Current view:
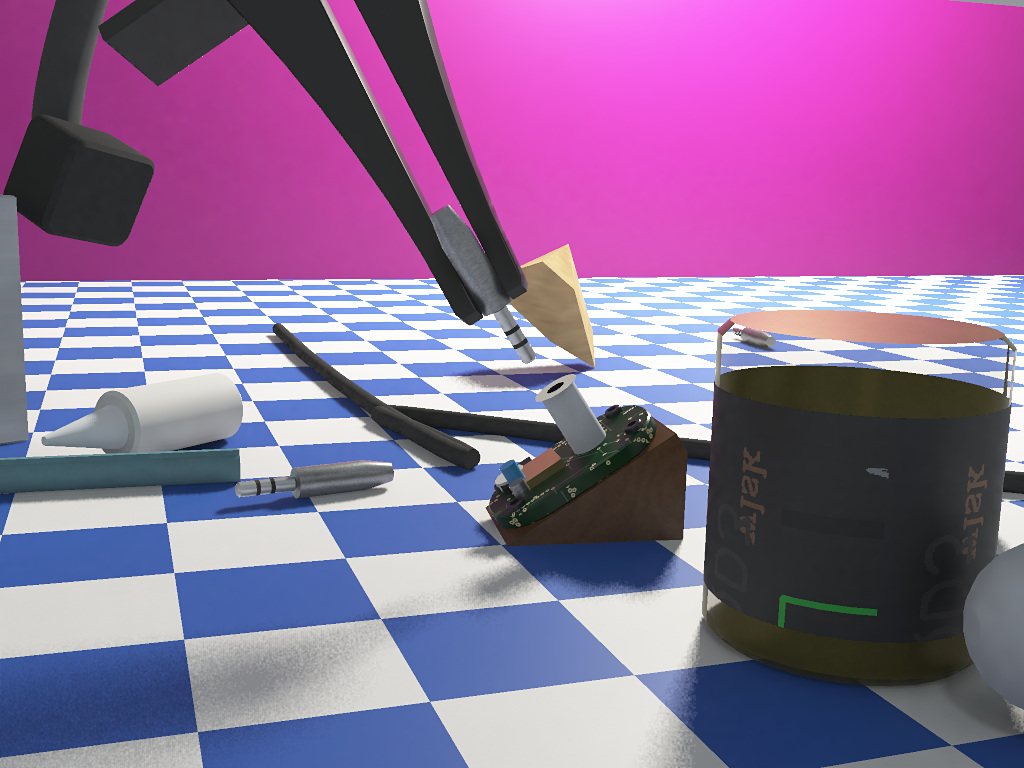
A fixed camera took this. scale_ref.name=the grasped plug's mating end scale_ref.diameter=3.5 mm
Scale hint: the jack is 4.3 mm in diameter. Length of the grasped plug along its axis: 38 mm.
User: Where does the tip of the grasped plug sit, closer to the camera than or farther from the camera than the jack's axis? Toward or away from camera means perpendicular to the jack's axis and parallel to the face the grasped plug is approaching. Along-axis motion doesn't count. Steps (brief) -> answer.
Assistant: Tip at [530, 360], jack at [555, 387]
Gap along the axis ≈ 7.3 mm
Pushed straight in, it lands at [547, 387]
Its miss has a component of 4.1 px farther from the camera
Scale that way ≈ 1.25 px/mm
Offset = 4.1 / 1.25 = 3.3 mm
=> farther

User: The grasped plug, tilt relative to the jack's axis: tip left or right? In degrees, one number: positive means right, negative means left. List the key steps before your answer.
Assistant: Tip at [530, 360]
30 mm back along its center line: [459, 243]
If it were straight, that would be at [457, 244]
The difference has a component of 1.9 px right
At about 4.71 px/mm, that's 1.9 / 4.71 = 0.4 mm
Its tail end leans asin(0.4 / 30) = 1° that way, so its tip points left
=> -1

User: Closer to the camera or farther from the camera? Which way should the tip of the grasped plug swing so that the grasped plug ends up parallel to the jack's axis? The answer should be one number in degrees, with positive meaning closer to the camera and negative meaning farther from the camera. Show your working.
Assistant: If it were straight, the grasped plug would be seen about 76° from end-on
It's seen about 76° from end-on
Its tail end leans 76 - 76 = 0°
=> 0
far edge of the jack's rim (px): [554, 385]
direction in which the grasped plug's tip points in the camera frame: [0.51, 0.83, 0.25]
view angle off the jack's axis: 74 degrees
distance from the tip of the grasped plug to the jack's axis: 3.6 mm
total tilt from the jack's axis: 1 degree
